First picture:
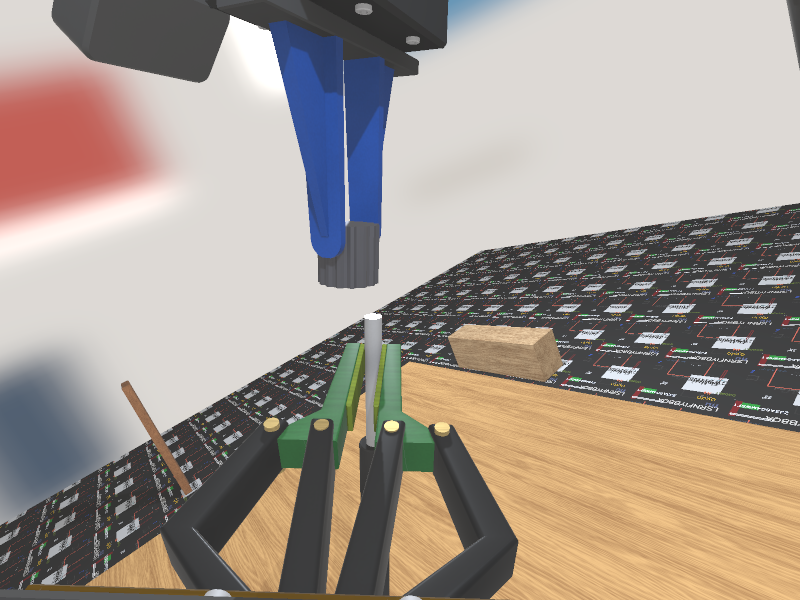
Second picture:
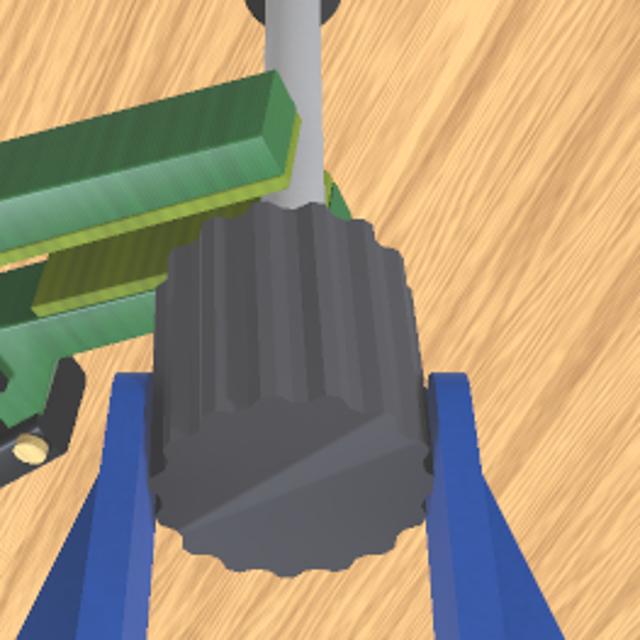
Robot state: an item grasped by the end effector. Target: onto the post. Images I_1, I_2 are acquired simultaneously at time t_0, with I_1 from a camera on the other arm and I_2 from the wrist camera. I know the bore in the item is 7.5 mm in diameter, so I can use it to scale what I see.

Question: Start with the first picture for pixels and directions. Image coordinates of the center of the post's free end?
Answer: (373, 316)

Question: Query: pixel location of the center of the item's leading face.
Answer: (348, 281)

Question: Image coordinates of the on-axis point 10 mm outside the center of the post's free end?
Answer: (372, 292)

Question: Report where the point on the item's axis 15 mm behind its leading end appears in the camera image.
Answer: (348, 244)

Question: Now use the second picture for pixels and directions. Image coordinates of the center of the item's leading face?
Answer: (283, 302)

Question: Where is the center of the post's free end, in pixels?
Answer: (292, 291)

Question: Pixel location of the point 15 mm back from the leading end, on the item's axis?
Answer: (289, 421)

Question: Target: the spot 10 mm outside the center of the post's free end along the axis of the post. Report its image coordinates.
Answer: (292, 358)

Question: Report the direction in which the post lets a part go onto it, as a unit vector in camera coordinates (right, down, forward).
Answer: [0.00, -0.78, 0.62]

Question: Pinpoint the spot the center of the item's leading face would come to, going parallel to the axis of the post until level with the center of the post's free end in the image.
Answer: (284, 211)

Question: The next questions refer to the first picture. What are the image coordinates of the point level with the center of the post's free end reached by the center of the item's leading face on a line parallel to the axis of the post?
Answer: (349, 313)

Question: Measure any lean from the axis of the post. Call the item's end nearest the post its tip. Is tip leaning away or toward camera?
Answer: toward

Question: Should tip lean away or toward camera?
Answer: away

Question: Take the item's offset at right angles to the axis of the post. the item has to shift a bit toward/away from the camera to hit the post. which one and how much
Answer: toward, 5 mm

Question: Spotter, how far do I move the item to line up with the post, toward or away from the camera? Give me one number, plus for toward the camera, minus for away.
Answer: +5 mm

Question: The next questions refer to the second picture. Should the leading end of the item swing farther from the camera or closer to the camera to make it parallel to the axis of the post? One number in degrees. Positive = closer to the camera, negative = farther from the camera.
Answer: -0.3
